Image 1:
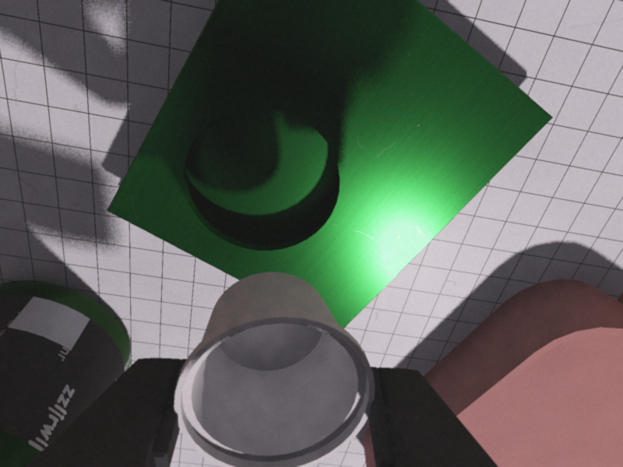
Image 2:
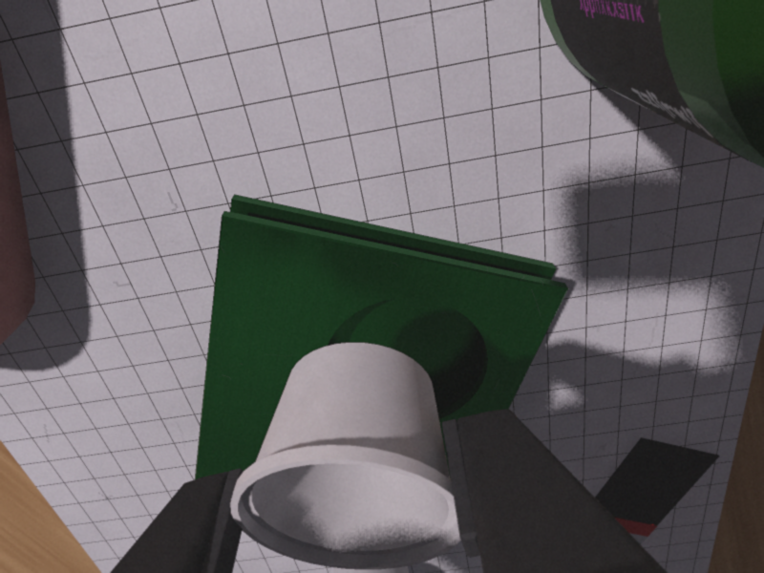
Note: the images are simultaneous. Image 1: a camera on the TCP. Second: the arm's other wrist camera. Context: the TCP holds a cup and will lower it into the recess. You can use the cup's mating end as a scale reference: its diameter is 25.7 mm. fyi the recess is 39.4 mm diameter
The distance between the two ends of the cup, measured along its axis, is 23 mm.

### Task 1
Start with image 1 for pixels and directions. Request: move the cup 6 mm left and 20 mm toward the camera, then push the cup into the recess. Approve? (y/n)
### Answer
No. Tilt the cup's rear end 6° left and 9° away from the camera, pivoting on its leading end. Then make that move, and slide it straight in.
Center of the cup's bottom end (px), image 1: x=269, y=324
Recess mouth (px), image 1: x=262, y=185
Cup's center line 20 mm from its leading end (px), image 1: x=276, y=388
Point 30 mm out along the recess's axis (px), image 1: x=249, y=251
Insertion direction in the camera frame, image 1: [-0.01, -0.51, 0.86]
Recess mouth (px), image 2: x=405, y=366
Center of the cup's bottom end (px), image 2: x=360, y=391
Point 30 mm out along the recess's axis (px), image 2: x=414, y=467
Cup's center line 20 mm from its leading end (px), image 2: x=350, y=500
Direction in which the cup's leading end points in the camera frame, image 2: [0.06, -0.65, 0.75]
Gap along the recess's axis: 28 mm
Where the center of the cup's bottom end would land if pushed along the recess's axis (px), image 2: x=362, y=304
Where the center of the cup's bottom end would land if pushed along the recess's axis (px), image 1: x=276, y=252
